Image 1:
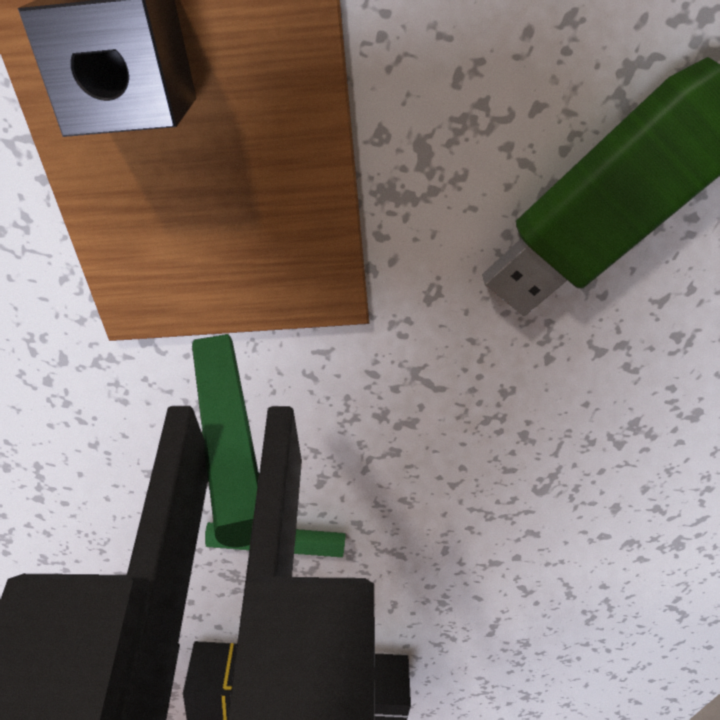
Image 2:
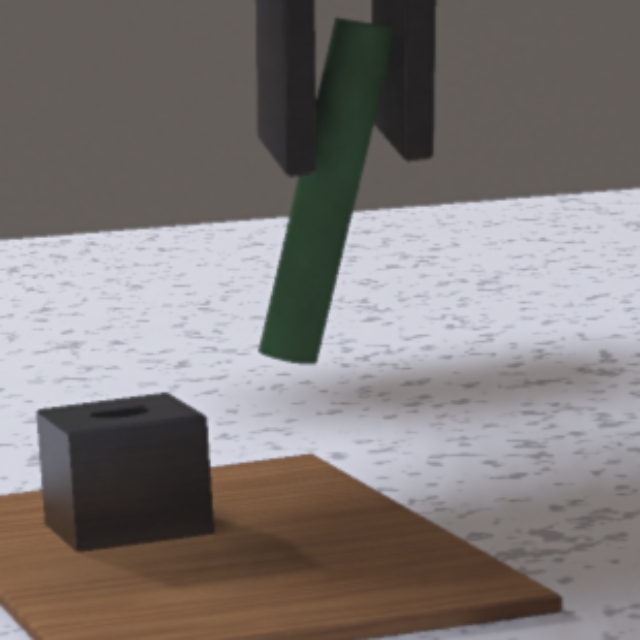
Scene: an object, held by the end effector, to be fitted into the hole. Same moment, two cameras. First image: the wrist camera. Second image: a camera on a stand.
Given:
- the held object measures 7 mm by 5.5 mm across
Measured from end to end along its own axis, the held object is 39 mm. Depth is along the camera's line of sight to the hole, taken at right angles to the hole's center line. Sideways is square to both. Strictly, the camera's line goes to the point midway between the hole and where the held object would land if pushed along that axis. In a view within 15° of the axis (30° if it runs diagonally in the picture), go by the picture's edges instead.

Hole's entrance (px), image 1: [100, 71]
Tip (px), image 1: [212, 345]
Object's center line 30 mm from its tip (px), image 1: [233, 477]
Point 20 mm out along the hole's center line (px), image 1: [49, 111]
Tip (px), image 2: [287, 356]
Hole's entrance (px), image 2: [119, 411]
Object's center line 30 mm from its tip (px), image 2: [347, 102]
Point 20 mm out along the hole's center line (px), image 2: [109, 261]
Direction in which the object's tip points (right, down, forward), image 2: [-0.16, 0.93, 0.33]
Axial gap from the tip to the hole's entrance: 12.4 mm
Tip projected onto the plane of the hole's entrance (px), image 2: [293, 459]
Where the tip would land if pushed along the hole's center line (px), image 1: [224, 306]
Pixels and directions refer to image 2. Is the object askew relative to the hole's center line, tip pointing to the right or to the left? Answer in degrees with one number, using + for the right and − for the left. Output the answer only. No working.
-16
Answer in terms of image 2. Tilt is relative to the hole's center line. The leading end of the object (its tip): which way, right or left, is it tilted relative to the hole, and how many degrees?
Left, 16°
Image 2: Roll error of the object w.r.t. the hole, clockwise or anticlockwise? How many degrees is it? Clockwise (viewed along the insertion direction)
Clockwise, 4°
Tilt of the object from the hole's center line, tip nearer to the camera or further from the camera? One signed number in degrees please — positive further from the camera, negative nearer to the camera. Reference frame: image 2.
1
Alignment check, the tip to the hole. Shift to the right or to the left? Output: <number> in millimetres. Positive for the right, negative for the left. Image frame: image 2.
-21.1
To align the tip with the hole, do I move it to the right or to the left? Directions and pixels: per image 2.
Left
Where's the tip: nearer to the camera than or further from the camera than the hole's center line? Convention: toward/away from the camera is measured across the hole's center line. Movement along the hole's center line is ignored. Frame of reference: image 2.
Nearer
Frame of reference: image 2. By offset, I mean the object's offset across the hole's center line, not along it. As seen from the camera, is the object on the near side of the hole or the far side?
near
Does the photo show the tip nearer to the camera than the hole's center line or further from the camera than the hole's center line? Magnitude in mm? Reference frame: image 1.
Further, 26.0 mm
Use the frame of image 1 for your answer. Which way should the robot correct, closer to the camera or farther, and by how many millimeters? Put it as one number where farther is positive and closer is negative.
-26.0 mm
